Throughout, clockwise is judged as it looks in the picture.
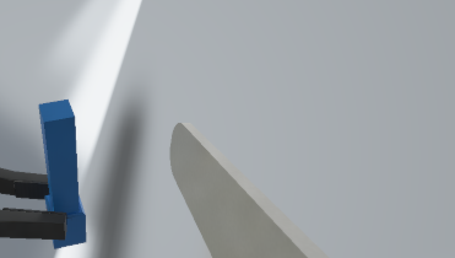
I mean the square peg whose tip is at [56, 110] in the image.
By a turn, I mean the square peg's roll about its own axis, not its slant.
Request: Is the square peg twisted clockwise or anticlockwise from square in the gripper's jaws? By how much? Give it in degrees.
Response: Anticlockwise, 20 deg
